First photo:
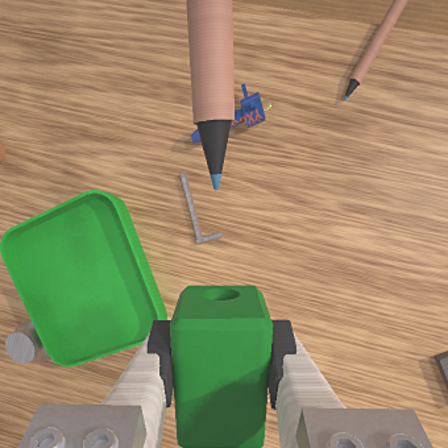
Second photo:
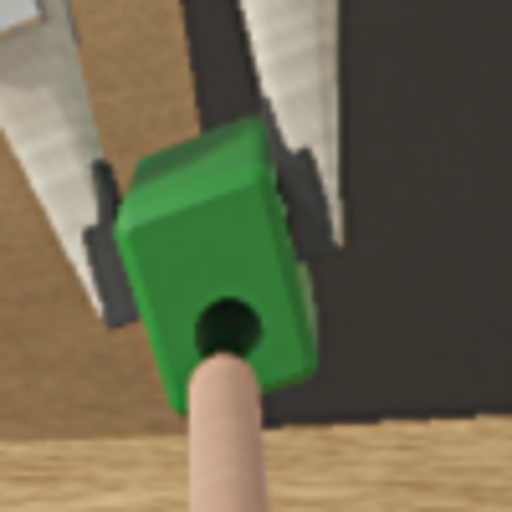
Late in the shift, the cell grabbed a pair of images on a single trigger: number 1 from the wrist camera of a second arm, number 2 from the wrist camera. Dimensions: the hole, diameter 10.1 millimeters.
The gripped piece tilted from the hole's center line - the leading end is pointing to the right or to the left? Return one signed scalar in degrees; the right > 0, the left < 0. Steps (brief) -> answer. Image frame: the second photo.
Leading end at [222, 358]
30 mm back along its center line: [226, 443]
If it were straight, that would be at [215, 444]
The difference has a component of 10.6 px to the right
At about 8.76 px/mm, that's 10.6 / 8.76 = 1.2 mm
Its tail end leans asin(1.2 / 30) = 2° that way, so its leading end points to the left
So: -2
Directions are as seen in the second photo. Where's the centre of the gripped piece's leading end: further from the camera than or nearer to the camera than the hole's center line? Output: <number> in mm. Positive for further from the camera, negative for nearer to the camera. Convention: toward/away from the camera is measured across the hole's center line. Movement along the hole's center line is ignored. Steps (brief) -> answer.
The second photo: leading end at [222, 358], hole at [228, 334]
The first photo: leading end at [216, 190], hole at [220, 294]
Let g be the gap along the axis, d the offset away from the second photo's camera, and s the offset to the right in the second photo
s ≈ -0.6 mm
In the second photo it looks 2.8 mm out along the axis: 0.28 g + 0.96 d = 2.8
In the first photo it looks 22.4 mm out along the axis: 0.95 g + 0.28 d + 0.11 s = 22.4
Solving: g = 24.9 mm, d = -4.4 mm
So: -4.4
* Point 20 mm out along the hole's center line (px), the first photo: [221, 212]
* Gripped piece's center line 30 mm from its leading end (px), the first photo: [209, 10]
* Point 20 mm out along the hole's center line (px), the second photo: [224, 381]
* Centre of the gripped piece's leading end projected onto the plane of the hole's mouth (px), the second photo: [226, 301]
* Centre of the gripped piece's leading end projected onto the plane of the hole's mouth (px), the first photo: [216, 299]
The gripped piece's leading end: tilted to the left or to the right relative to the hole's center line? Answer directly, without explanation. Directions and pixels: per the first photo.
Right
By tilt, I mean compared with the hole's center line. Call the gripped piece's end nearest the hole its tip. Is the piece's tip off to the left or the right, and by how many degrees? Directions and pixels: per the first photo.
The right, 2°
